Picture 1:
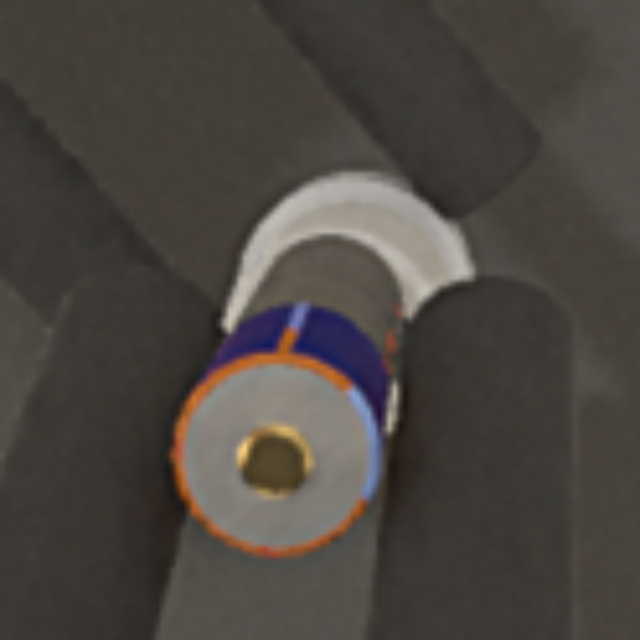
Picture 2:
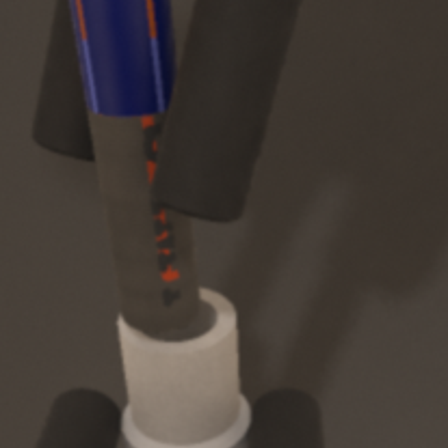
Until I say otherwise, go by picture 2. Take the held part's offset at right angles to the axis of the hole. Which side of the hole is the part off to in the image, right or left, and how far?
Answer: Left, 2.0 mm

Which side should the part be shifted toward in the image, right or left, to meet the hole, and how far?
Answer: Right, 2.0 mm

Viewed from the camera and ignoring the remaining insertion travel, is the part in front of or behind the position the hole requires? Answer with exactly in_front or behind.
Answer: in_front

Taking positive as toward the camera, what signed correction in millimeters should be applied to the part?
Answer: -1.7 mm
